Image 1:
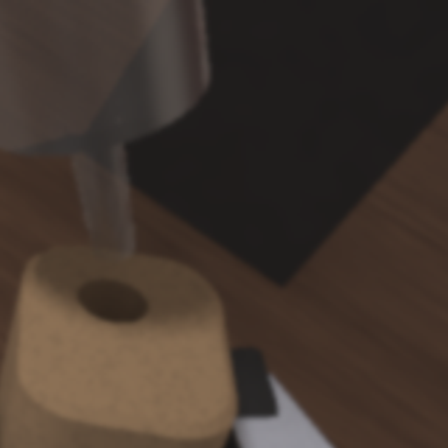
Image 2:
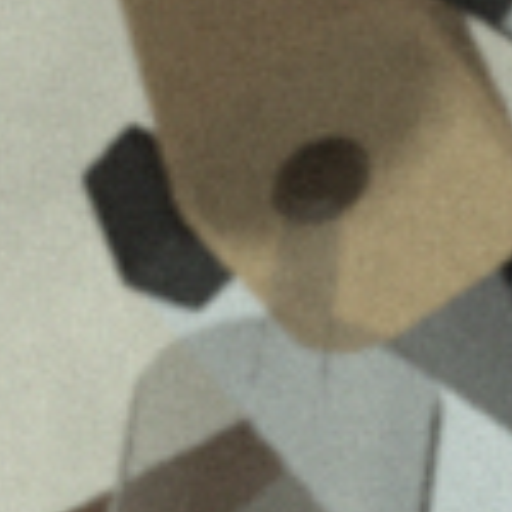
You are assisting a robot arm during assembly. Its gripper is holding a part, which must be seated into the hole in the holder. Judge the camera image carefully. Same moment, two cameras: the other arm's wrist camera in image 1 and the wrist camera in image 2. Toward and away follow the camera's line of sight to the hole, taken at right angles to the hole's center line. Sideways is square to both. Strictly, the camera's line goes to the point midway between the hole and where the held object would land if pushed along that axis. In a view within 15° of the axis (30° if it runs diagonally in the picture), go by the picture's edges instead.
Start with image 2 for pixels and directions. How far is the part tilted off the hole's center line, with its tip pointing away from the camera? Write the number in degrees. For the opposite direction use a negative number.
-5
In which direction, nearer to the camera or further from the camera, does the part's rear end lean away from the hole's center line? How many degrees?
5° further
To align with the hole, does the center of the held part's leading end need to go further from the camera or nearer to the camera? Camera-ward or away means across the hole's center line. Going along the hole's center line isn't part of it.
further
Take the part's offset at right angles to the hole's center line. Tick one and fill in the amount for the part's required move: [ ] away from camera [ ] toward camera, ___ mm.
Away from camera, 1.3 mm
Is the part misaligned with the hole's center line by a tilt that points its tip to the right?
yes
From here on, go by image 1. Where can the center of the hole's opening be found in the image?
(112, 300)
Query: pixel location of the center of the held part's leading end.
(114, 250)
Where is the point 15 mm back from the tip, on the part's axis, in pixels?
(93, 132)
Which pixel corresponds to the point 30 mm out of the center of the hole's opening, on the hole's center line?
(186, 58)
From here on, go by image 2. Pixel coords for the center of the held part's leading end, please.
(314, 220)
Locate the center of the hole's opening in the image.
(321, 181)
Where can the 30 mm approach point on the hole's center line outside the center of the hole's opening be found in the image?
(408, 420)
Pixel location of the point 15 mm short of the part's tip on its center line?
(289, 370)
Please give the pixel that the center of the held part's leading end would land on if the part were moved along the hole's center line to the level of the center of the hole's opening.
(299, 177)
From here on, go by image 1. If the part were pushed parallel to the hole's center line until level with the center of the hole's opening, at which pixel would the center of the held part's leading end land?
(102, 290)
